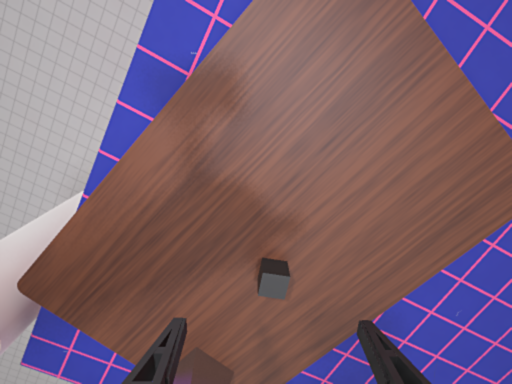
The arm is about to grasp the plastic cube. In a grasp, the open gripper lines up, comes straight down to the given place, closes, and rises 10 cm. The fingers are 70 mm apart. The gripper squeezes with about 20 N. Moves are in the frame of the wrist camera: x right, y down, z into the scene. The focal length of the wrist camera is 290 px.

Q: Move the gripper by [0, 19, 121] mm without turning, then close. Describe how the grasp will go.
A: It's held firmly, and lifts cleanly.

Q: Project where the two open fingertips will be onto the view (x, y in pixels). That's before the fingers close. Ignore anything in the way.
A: [221, 280] and [306, 281]

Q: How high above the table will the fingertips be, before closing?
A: 13 mm
